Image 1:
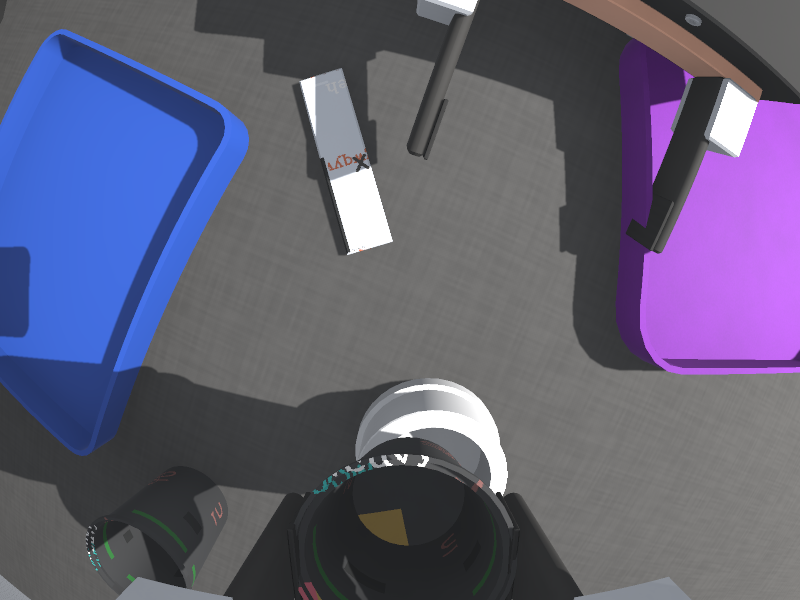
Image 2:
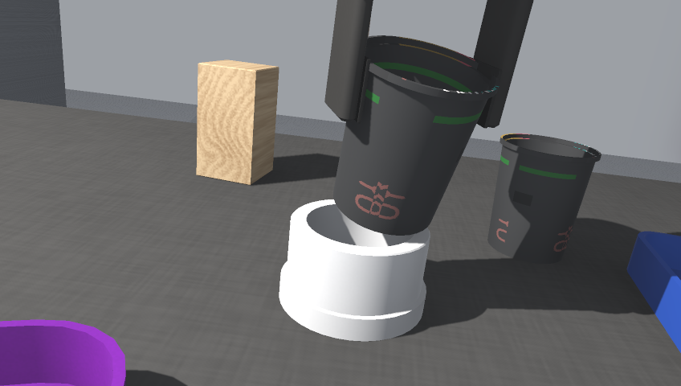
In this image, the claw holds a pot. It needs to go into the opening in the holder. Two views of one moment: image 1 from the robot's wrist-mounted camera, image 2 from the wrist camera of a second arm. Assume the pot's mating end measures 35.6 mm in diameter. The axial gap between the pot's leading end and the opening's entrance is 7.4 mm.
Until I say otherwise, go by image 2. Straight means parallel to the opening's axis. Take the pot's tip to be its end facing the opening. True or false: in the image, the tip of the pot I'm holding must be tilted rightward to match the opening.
True

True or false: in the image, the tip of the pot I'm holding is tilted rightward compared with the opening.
False

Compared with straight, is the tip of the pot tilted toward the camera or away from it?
The tip is tilted 13° away from the camera.

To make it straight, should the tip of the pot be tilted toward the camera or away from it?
The tip should be tilted 13° toward the camera.

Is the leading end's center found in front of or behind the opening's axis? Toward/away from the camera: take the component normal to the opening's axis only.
behind

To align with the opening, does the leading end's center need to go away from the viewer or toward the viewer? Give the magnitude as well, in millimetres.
3 mm toward
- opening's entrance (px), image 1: (431, 481)
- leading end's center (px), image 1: (408, 494)
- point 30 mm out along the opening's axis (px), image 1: (438, 536)
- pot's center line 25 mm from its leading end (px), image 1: (406, 520)
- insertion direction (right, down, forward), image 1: [0.00, -0.10, 0.99]
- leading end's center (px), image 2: (382, 203)
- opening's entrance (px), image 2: (360, 223)
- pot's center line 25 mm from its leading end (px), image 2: (402, 140)
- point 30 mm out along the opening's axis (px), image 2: (371, 139)
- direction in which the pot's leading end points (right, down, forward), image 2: [-0.21, 0.82, 0.53]
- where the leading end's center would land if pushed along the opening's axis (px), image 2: (380, 222)
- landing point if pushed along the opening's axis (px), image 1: (408, 482)
